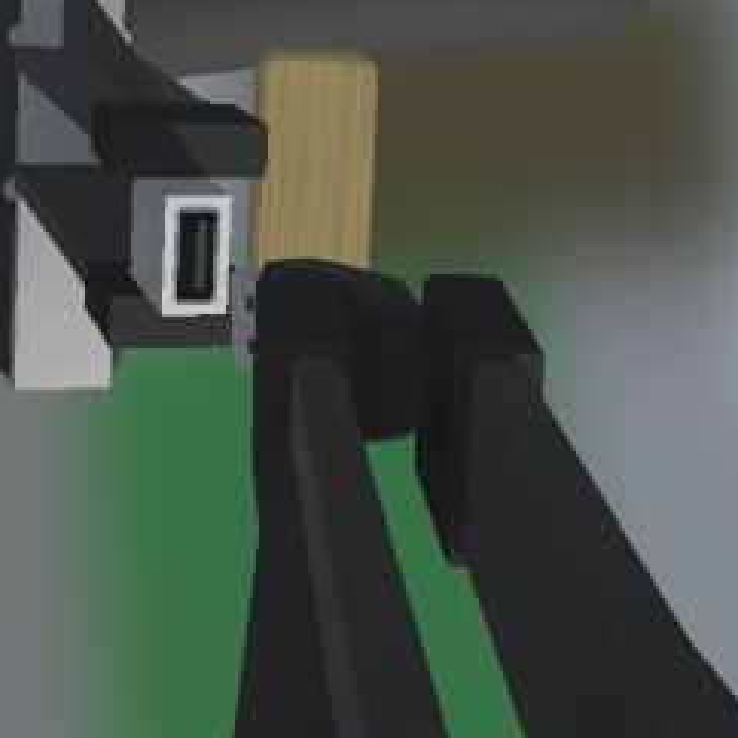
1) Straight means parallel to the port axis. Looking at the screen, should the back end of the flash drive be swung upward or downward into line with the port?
downward
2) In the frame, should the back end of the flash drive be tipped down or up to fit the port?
down
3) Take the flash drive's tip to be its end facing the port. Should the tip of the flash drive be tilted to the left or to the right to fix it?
The tip should be tilted to the right.
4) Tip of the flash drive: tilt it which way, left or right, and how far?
11.6° to the right
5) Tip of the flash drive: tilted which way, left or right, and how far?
11.6° to the left
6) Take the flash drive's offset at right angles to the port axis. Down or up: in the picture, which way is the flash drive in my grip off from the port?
down
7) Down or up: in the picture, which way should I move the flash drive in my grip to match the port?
up
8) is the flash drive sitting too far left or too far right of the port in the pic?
too far right
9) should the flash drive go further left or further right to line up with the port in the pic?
further left
